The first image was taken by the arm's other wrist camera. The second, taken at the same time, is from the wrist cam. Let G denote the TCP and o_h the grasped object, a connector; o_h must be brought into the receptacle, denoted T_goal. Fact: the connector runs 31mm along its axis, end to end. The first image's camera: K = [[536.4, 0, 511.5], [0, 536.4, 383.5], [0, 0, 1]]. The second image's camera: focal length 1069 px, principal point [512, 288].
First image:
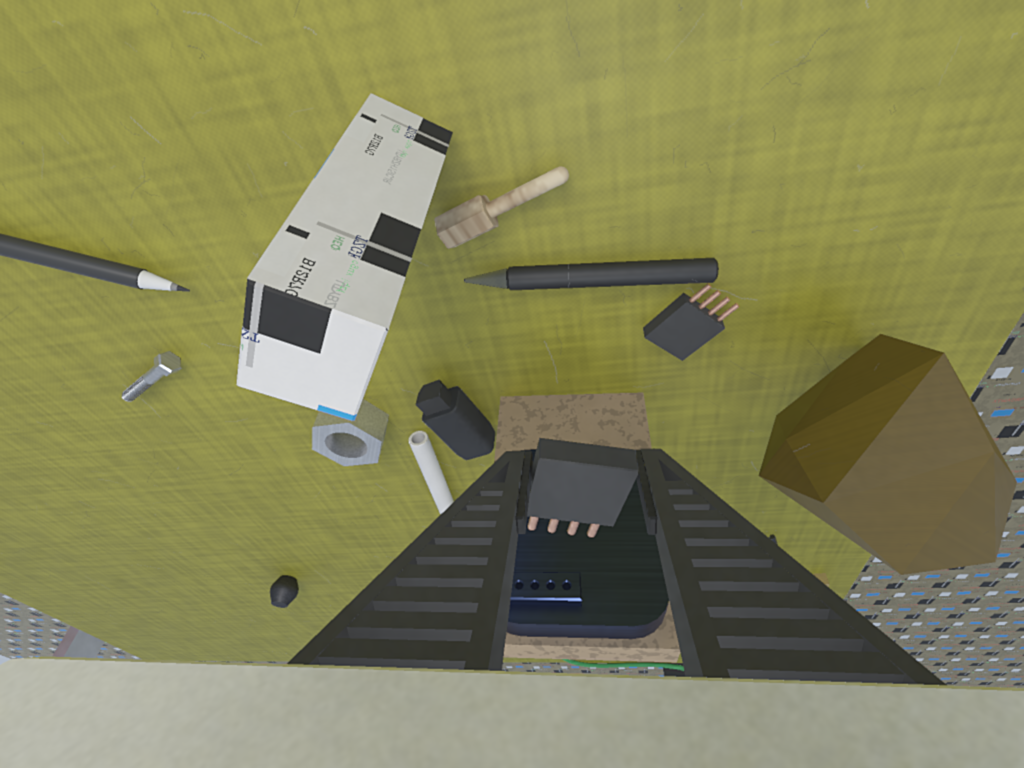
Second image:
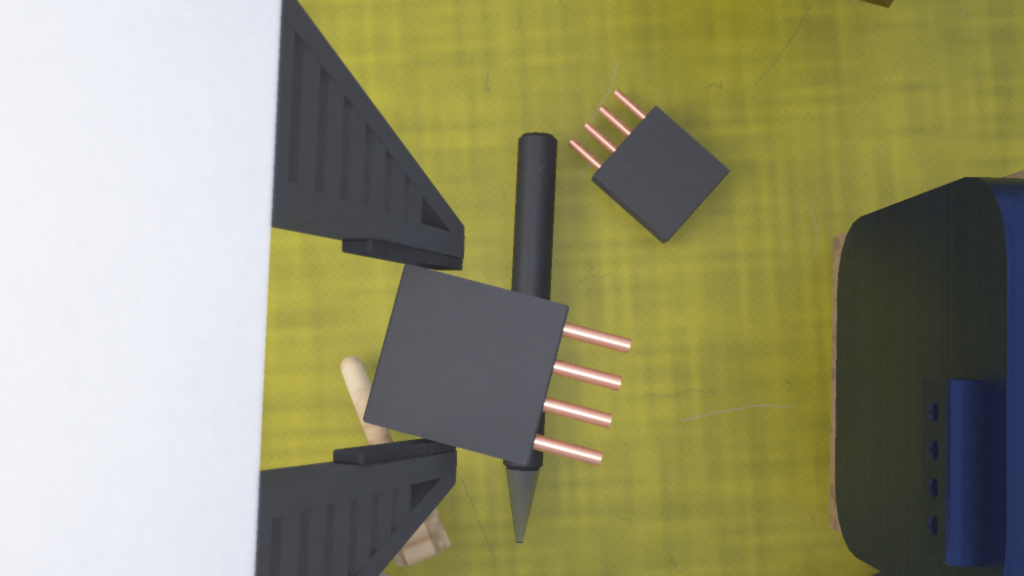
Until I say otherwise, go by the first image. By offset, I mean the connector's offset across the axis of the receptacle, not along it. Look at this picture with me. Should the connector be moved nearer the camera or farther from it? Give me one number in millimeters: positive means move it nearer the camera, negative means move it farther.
-5 mm
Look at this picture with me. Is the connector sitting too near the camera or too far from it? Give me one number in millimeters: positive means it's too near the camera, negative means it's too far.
+5 mm
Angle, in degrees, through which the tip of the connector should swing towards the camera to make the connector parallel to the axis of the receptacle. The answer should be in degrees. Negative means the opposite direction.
-1
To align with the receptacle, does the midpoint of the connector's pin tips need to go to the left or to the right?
Left
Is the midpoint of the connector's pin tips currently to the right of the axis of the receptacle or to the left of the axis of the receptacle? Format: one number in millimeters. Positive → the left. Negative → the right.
-7
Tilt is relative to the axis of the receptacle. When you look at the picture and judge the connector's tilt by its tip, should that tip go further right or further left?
The tip should go further right.
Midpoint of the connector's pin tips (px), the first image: [561, 530]
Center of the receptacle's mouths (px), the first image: [542, 585]
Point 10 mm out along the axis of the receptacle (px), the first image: [540, 571]
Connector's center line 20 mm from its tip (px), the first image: [577, 484]
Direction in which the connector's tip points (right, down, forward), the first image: [-0.12, 0.71, 0.69]
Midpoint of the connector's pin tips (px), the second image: [615, 402]
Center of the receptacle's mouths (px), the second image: [933, 468]
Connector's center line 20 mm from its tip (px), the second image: [468, 363]
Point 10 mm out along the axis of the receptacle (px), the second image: [860, 466]
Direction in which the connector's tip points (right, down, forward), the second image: [0.97, 0.25, -0.05]
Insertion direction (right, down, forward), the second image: [1.00, 0.03, 0.01]
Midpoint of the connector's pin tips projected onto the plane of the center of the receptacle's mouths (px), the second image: [947, 413]
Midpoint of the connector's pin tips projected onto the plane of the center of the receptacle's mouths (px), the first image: [567, 599]
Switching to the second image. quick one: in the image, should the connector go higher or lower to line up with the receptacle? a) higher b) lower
b
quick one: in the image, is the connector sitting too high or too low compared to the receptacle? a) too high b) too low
a
